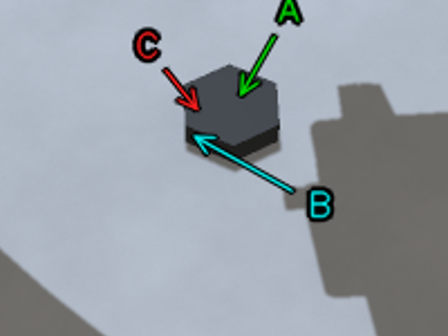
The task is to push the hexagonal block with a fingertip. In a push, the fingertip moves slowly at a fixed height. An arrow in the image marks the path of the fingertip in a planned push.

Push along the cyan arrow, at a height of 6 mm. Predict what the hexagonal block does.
It slides, and turns clockwise by about 50° (seen from above).
